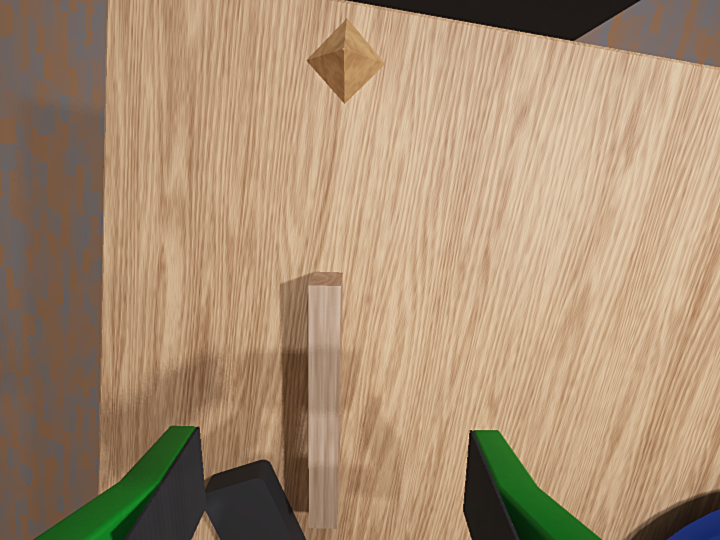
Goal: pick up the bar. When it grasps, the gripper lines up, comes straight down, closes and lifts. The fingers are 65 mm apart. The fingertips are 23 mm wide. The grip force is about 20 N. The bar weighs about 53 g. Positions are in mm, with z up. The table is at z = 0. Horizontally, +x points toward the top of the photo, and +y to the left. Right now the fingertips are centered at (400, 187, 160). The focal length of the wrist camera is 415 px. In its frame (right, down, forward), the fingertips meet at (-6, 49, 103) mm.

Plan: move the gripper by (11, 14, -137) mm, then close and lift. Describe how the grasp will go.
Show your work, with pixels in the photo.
Open fingertips: (267, 281) and (382, 282)
Their height above the table: 23 mm
Way in: clear.
The fingers overlap it by 8 mm from their tips.
Width at the pads: 17 mm
Once gripped, the pads press on it head-on.
Weight: about 53 g
Center of mass: (325, 401), 75 mm horizontally from the middle of where it's gripped
The pads can hold that.
Answer: It's held firmly, and lifts cleanly.
